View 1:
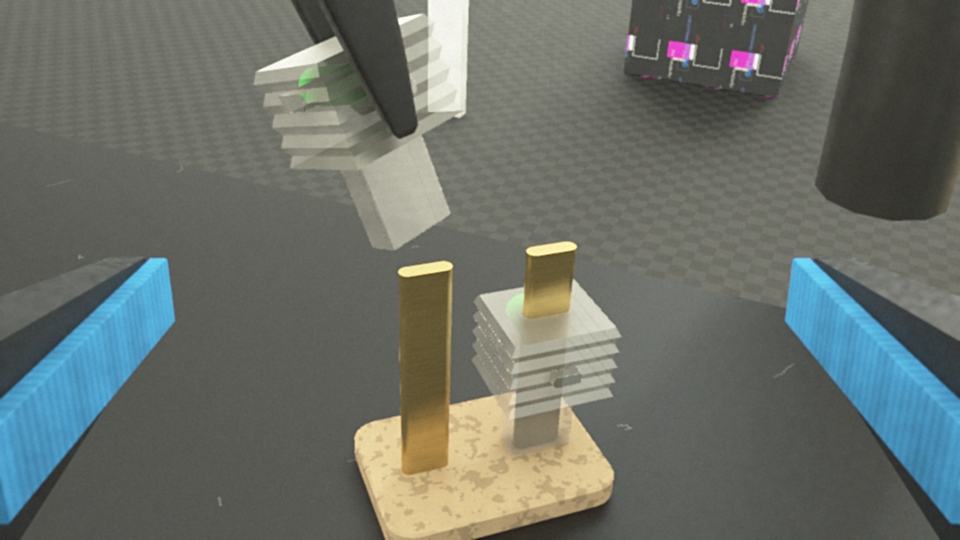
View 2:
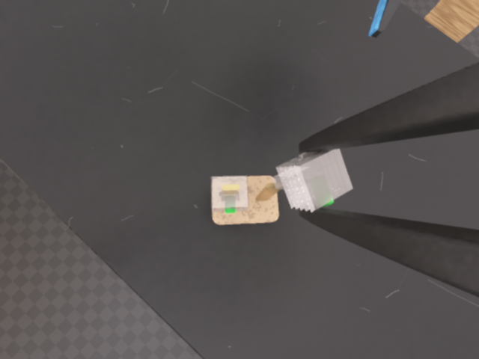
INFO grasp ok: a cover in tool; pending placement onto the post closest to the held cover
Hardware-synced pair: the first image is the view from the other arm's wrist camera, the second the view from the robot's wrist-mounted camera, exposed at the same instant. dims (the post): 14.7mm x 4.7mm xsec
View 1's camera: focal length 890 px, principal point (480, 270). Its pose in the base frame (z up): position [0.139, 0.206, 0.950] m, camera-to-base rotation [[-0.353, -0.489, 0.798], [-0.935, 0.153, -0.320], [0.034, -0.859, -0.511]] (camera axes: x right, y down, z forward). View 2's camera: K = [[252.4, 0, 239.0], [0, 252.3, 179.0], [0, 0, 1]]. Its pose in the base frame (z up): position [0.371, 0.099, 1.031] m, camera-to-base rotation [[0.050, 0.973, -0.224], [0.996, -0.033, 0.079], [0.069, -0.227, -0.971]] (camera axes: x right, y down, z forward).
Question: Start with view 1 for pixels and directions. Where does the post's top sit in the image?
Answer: (425, 268)
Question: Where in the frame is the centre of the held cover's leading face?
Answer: (412, 231)
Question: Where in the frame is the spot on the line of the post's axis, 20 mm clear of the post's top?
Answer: (425, 200)
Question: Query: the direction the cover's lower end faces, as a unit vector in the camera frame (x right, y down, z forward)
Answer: [0.31, 0.87, 0.39]
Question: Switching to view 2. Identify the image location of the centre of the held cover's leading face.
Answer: (284, 178)
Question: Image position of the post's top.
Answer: (275, 185)
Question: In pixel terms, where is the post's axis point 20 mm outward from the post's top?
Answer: (280, 180)
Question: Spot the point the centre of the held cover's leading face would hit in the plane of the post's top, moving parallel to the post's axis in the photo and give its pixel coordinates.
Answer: (280, 182)
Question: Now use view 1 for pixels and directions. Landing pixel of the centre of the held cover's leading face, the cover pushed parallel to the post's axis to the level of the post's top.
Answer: (412, 276)
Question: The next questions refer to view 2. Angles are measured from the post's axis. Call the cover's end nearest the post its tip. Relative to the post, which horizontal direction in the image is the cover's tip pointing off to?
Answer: Left
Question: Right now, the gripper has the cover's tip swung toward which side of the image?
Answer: Left
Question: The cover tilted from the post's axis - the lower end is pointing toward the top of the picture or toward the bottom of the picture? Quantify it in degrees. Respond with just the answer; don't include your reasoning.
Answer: up, 12°
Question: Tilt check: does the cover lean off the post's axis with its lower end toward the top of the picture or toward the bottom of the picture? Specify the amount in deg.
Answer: up, 12°
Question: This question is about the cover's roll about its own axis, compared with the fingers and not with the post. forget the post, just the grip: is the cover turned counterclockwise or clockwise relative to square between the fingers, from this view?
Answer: counterclockwise
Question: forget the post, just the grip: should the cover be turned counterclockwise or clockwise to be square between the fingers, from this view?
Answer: clockwise
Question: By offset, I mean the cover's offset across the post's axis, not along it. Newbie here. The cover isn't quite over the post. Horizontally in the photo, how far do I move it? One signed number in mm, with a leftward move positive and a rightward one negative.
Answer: +4.4 mm
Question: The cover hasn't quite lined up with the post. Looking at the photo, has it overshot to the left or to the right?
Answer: It has overshot to the right.
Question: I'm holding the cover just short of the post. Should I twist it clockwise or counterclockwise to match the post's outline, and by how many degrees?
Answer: Clockwise, 23 degrees.
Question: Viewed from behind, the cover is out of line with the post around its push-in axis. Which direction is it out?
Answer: Counterclockwise
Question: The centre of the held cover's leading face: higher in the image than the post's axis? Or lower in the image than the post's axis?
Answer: higher
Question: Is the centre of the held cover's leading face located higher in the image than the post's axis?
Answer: yes
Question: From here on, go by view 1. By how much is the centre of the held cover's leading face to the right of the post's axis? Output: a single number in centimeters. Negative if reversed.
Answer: -0.35
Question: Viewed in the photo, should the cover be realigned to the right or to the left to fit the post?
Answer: Right
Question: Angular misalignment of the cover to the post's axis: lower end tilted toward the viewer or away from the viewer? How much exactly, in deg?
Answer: toward, 8°
